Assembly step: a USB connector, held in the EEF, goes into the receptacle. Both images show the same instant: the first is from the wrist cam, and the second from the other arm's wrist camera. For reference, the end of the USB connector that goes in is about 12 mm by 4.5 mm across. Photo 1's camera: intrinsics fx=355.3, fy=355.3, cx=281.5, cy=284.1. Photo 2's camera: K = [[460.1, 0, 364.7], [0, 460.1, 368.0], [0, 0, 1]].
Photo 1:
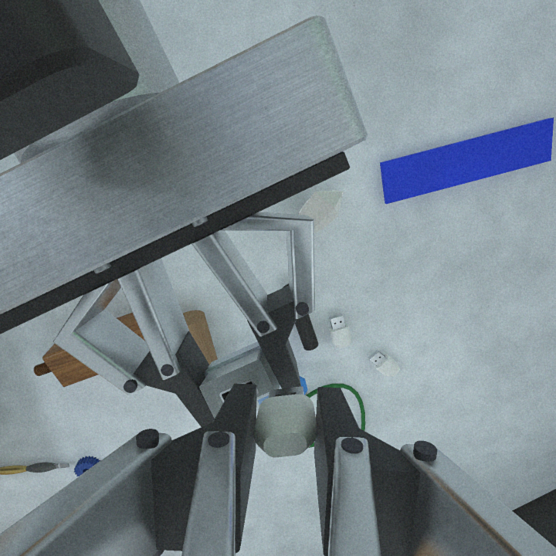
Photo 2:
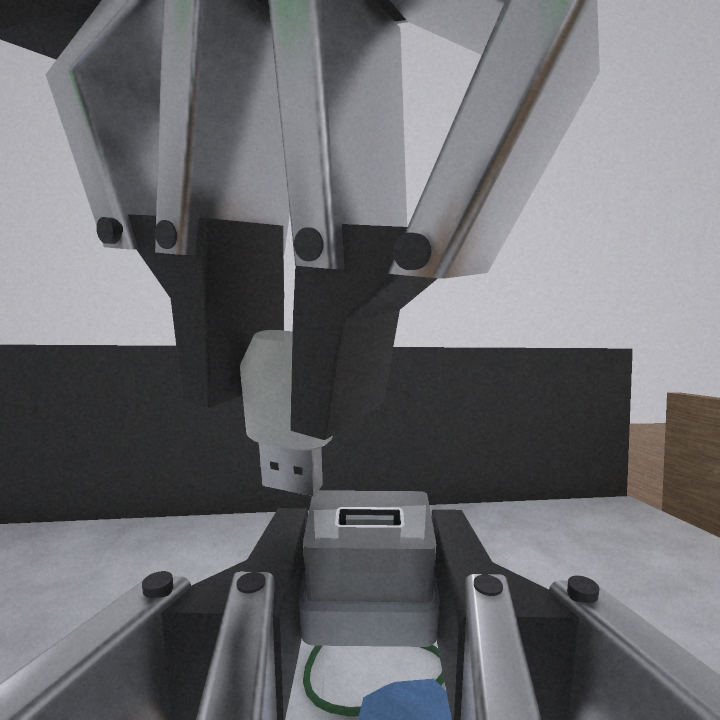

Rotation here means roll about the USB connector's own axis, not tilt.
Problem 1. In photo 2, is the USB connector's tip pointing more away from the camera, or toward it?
away
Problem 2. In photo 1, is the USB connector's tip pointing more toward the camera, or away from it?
away
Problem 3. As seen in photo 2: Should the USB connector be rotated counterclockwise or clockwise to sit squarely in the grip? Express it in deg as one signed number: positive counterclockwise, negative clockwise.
-9
